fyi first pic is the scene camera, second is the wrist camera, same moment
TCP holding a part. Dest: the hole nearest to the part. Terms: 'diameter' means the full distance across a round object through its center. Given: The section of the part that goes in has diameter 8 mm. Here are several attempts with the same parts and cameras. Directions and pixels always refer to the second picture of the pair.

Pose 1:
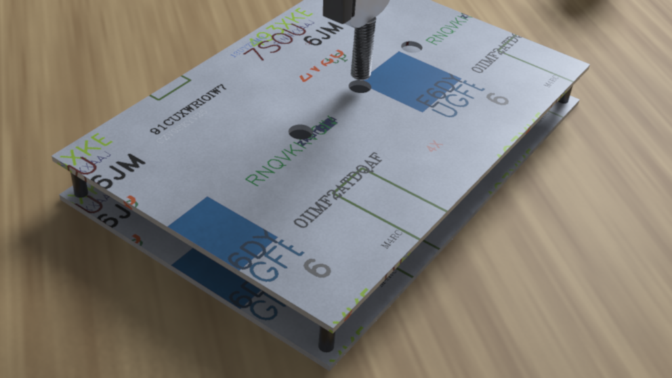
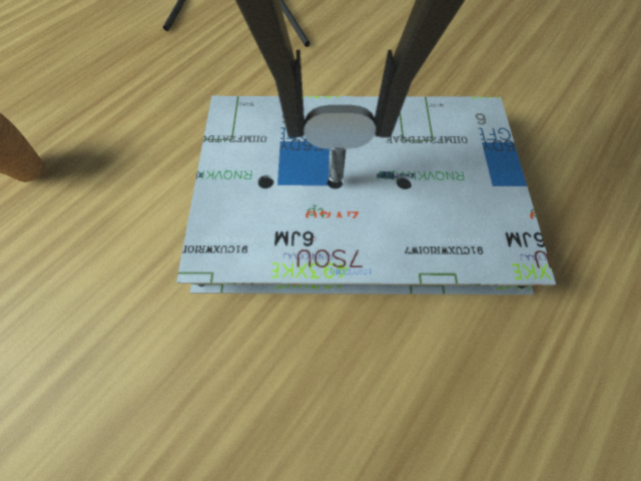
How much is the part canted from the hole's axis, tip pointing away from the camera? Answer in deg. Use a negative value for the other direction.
0

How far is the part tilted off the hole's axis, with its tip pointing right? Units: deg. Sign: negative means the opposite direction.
0
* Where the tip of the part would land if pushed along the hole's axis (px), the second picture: (335, 182)
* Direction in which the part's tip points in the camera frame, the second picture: [0.00, 0.41, 0.91]

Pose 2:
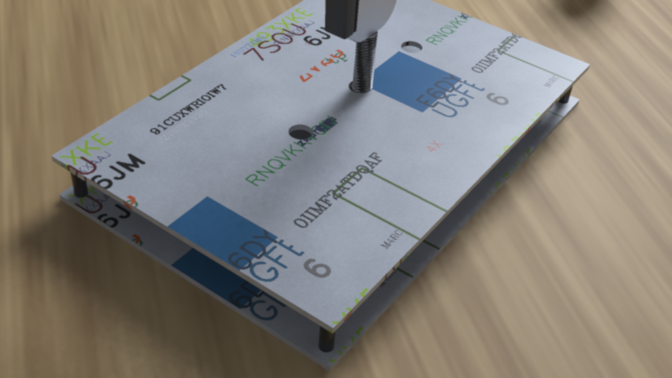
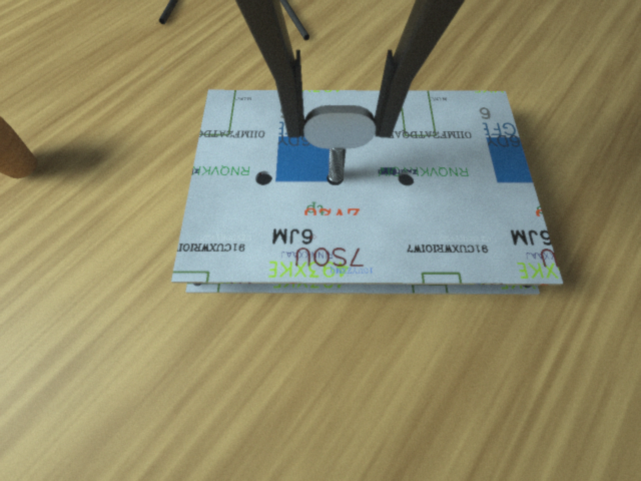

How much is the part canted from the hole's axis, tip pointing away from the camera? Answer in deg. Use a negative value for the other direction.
0

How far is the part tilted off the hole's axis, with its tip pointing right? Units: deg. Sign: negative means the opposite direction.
0
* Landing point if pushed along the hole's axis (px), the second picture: (335, 176)
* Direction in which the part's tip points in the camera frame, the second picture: [0.00, 0.40, 0.91]

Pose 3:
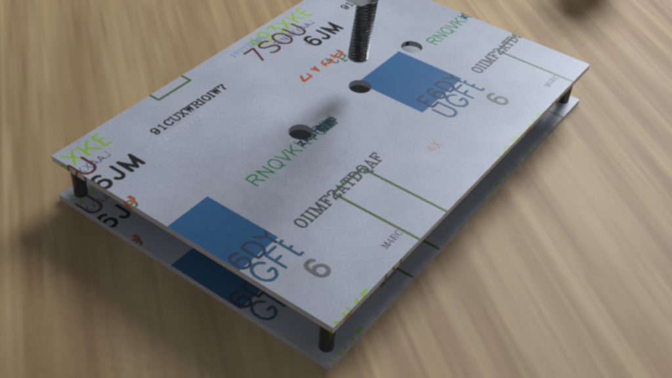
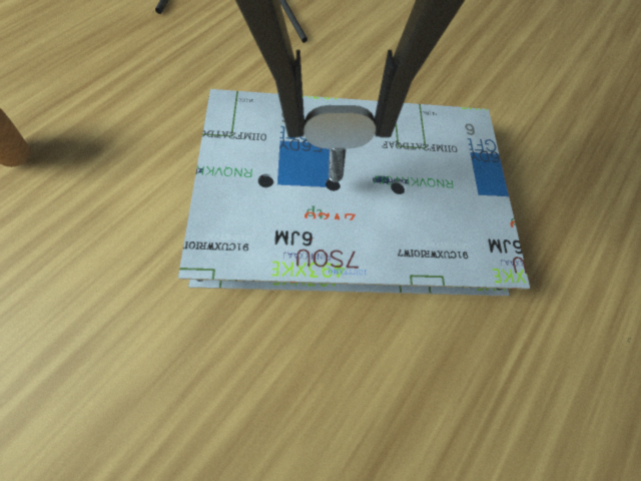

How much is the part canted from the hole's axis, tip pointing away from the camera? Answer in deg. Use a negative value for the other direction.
-1

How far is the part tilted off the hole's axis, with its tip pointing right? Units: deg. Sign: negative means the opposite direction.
5
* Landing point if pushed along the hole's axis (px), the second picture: (333, 187)
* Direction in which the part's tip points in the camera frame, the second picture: [0.00, 0.40, 0.91]

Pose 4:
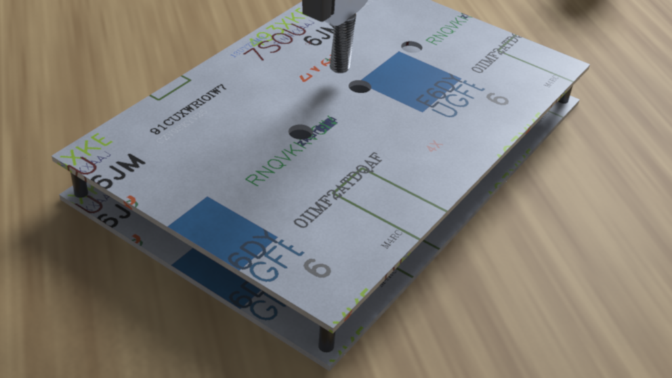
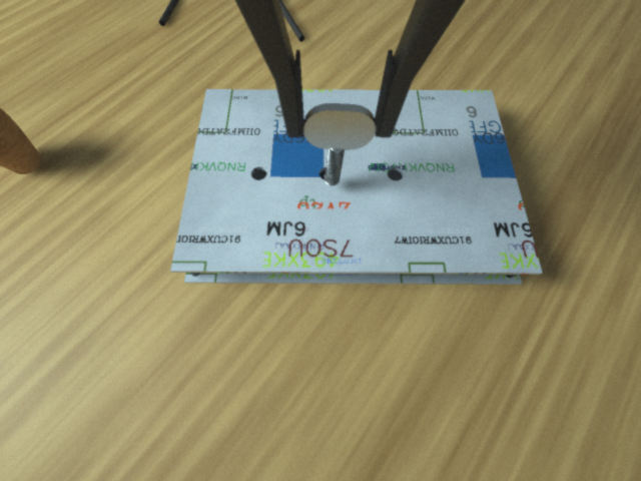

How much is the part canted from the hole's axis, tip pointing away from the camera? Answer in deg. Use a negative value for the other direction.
-5

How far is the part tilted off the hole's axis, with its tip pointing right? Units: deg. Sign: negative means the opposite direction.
-3
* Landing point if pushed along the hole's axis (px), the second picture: (331, 186)
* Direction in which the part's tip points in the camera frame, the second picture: [-0.06, 0.48, 0.88]

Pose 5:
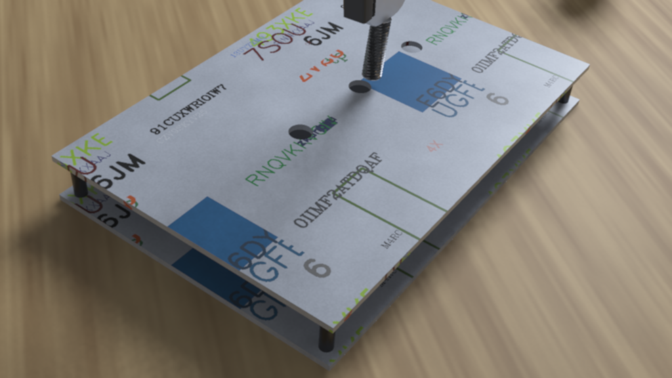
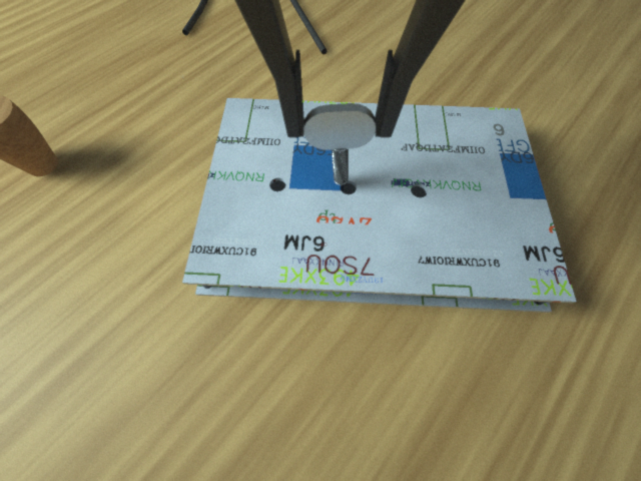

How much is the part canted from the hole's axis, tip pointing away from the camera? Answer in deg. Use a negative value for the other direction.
-1

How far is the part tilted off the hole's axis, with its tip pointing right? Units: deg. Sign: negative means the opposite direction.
5
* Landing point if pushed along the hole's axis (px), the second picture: (340, 183)
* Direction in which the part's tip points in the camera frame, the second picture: [0.08, 0.46, 0.88]

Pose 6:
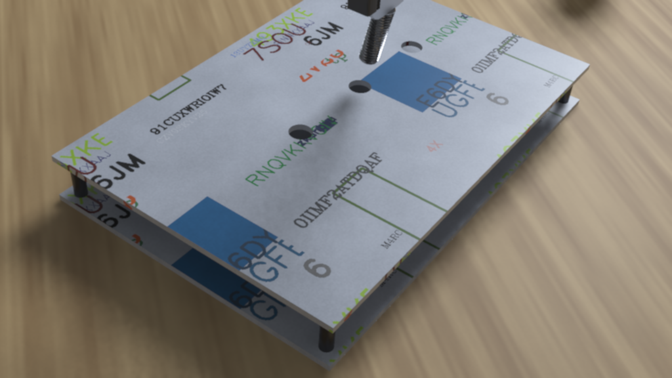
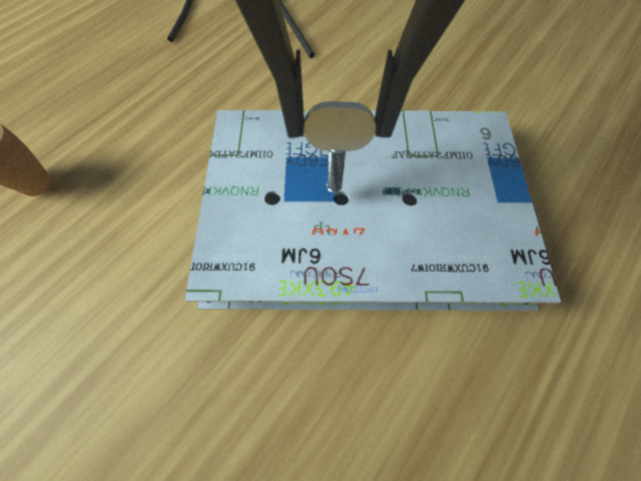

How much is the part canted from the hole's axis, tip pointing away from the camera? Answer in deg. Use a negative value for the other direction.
-13

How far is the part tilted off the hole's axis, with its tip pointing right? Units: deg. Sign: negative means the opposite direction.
0
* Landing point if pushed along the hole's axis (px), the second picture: (333, 198)
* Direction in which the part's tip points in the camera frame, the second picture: [-0.03, 0.60, 0.80]
